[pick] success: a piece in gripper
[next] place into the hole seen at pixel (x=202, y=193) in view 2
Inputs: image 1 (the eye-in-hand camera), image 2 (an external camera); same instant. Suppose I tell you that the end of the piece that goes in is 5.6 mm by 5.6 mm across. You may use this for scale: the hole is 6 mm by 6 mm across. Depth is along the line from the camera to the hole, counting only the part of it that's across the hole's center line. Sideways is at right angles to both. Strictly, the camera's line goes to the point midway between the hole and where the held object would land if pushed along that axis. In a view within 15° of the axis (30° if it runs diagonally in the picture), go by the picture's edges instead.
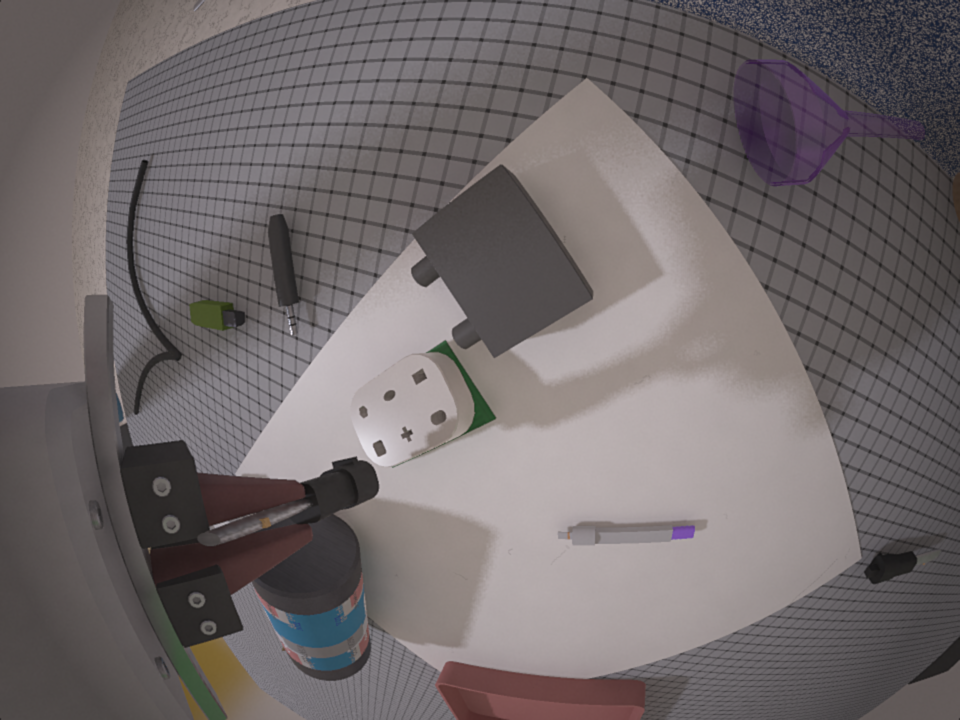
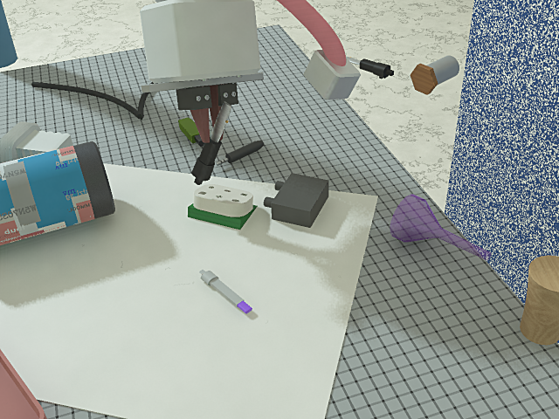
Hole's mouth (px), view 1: [379, 448]
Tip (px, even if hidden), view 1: [367, 477]
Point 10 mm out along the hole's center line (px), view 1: [362, 454]
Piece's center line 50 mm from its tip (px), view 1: [286, 510]
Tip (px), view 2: [197, 183]
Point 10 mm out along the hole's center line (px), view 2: [202, 182]
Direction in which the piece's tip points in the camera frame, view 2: [-0.37, 0.79, 0.48]
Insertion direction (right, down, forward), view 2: [-0.07, 0.92, 0.39]
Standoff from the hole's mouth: 12.0 mm
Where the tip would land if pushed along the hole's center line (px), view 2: [197, 196]
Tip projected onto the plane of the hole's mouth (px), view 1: [388, 468]
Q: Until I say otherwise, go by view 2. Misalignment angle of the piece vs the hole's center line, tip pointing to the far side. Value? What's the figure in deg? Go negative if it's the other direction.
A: 9.8
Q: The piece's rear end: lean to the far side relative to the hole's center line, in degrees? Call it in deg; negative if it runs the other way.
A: -9.8
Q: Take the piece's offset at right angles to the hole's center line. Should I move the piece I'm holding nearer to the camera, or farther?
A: I should move it farther.
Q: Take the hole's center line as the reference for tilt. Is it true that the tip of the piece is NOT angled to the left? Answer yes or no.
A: no
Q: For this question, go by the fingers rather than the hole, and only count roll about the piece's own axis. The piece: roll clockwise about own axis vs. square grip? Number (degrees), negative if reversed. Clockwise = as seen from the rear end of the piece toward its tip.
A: -13.8
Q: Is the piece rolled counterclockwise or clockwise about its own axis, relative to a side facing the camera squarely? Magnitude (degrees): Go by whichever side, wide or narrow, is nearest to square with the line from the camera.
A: Can't tell exactly from this view: somewhere between 80.0° clockwise and 10.0° clockwise. I'd look again from closer, or from another side.
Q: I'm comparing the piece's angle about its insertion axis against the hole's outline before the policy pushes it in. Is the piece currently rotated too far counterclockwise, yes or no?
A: No.
